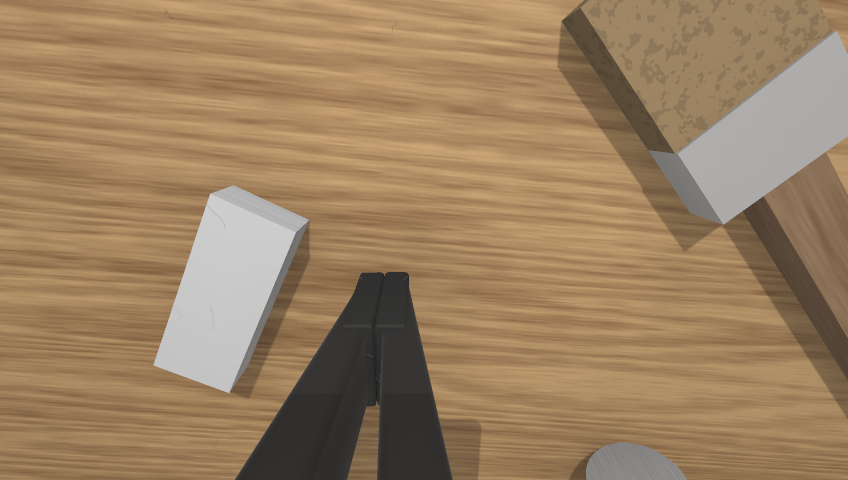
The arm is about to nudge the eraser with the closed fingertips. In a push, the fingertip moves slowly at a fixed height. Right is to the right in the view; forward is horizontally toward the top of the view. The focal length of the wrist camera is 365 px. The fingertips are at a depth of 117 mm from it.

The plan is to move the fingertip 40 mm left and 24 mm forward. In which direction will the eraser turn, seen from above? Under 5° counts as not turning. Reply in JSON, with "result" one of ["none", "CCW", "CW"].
{"result": "CCW"}

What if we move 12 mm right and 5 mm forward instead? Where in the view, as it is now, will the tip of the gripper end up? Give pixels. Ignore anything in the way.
[423, 290]

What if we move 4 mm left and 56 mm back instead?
[378, 440]

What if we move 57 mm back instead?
[390, 442]

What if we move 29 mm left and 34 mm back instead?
[304, 393]
